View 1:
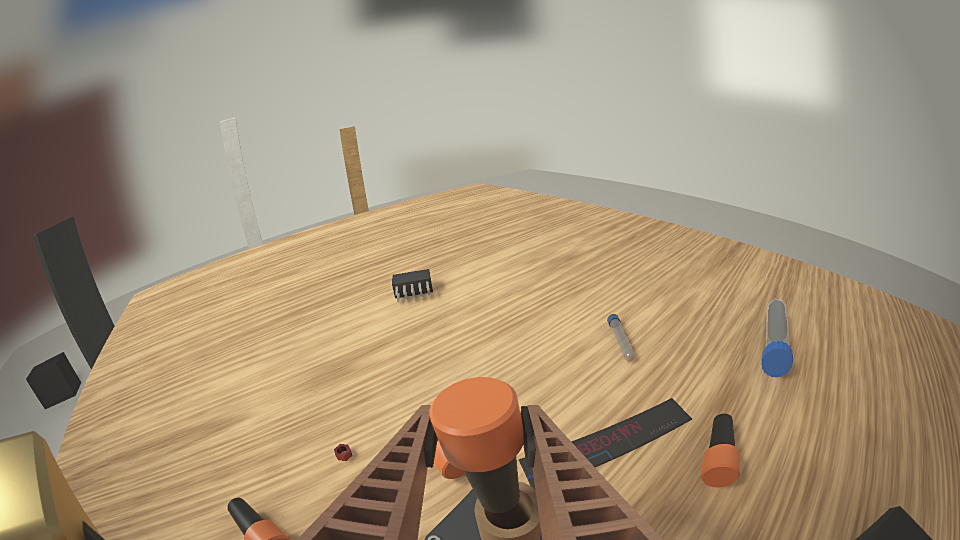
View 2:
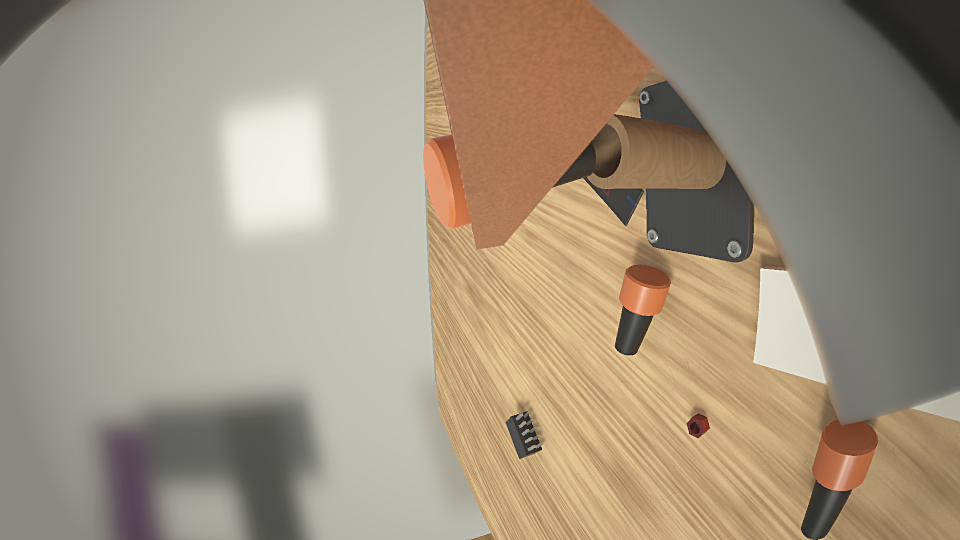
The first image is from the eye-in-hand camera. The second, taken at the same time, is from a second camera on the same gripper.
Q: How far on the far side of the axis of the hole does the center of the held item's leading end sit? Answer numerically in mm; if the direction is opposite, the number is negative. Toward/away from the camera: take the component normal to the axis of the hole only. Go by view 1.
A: -0.3
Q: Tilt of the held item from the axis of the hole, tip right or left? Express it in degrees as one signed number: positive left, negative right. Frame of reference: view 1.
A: -6
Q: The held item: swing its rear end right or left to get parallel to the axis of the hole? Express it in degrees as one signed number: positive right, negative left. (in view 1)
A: 6
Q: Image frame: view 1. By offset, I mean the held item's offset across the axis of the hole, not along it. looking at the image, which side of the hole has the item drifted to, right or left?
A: left
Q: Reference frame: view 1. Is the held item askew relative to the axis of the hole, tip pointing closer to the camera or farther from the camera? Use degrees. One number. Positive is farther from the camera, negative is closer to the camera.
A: -7
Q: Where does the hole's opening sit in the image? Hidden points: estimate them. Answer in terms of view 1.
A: [508, 508]
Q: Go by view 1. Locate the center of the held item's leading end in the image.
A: [499, 497]
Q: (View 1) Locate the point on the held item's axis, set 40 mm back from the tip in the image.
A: [473, 407]
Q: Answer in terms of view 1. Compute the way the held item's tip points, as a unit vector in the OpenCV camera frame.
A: [0.19, 0.93, 0.30]
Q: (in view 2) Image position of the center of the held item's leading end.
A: [581, 154]
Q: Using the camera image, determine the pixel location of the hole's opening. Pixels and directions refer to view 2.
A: [602, 150]
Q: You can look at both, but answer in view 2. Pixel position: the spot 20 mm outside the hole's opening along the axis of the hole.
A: [545, 148]
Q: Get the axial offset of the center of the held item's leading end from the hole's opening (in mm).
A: 9.5 mm
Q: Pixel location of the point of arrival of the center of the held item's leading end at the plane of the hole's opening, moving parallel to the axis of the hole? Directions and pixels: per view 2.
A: [607, 156]
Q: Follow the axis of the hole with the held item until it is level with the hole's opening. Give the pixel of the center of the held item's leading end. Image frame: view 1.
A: [501, 509]
